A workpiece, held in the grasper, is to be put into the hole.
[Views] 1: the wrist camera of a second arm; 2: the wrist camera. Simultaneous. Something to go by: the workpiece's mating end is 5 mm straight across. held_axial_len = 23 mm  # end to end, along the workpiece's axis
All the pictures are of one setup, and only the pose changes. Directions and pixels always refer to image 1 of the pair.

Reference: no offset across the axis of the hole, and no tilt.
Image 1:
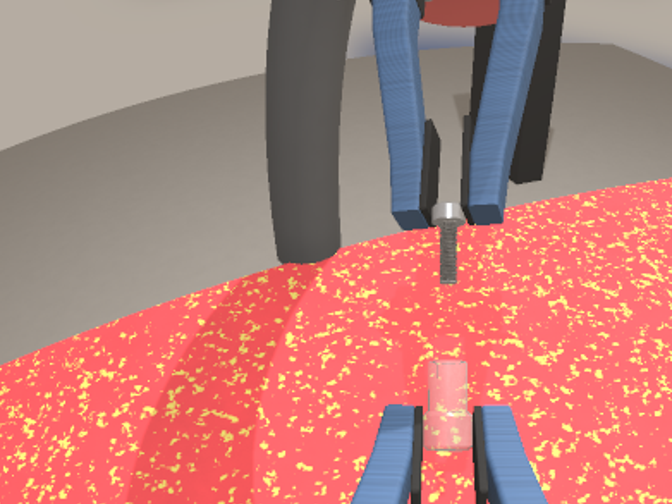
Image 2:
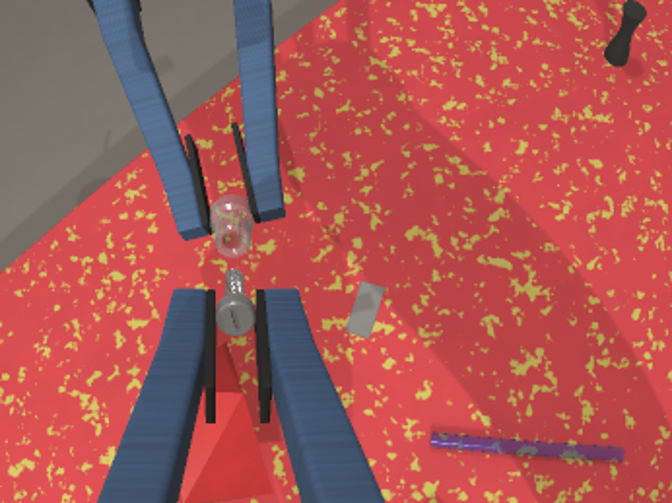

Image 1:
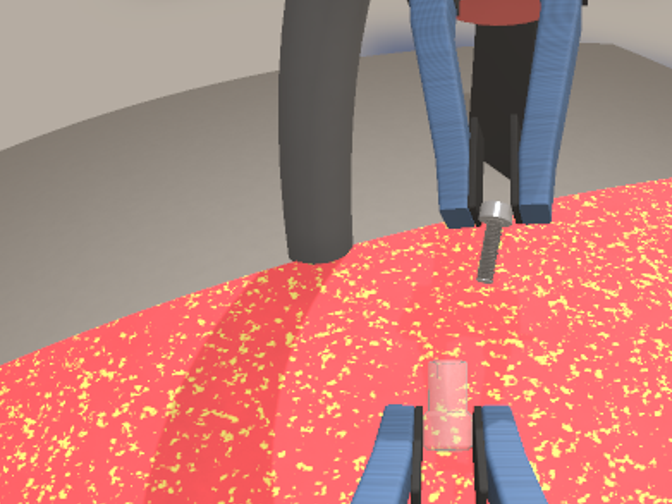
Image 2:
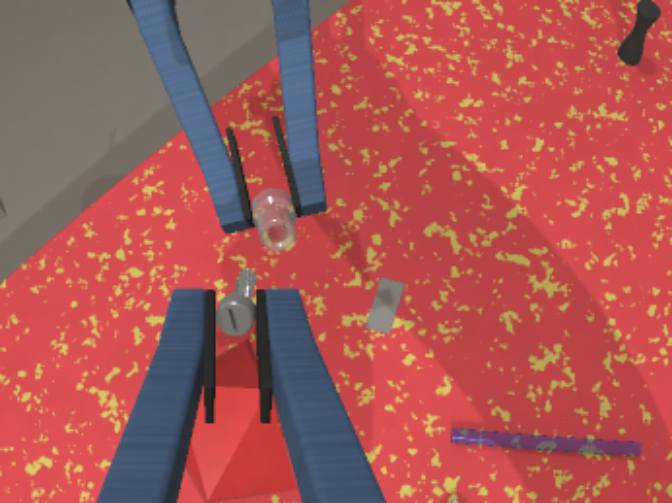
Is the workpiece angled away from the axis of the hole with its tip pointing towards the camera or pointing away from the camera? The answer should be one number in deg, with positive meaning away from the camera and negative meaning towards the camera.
1.8

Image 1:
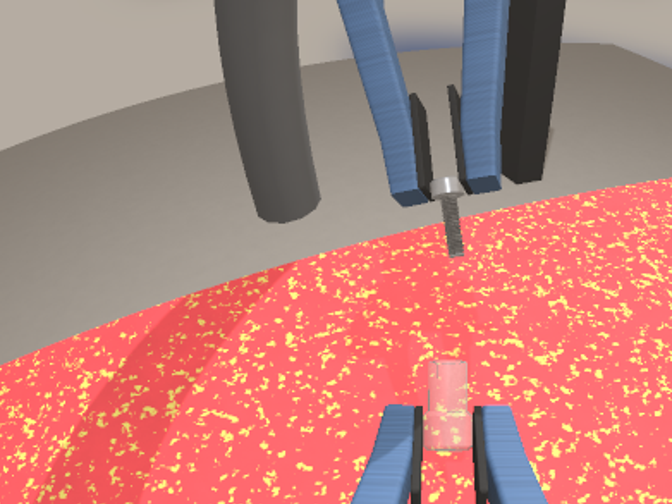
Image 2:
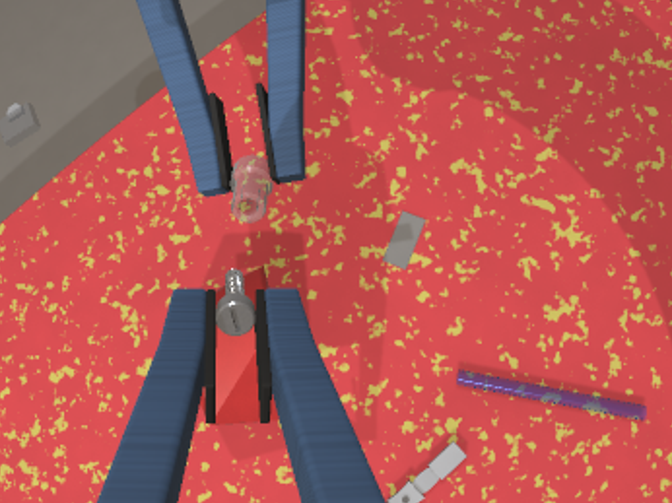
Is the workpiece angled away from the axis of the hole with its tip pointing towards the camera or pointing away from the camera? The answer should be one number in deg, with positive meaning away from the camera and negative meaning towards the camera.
8.3

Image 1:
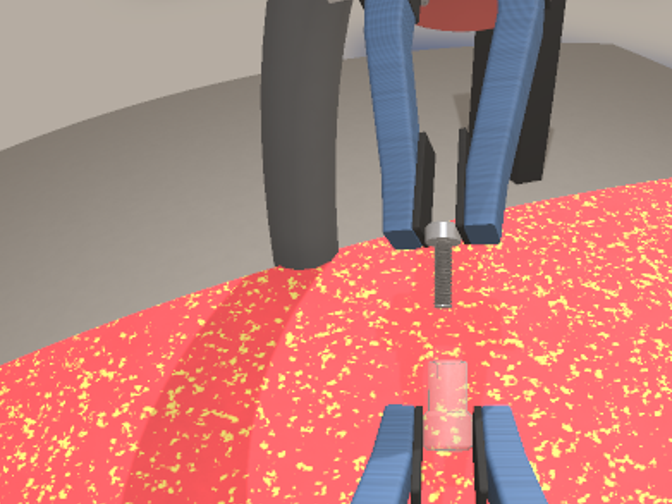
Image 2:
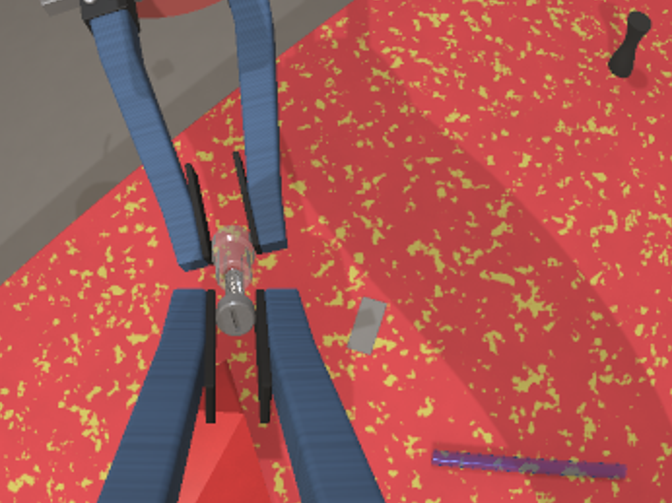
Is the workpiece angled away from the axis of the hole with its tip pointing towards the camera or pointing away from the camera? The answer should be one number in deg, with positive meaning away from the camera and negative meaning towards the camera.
0.0
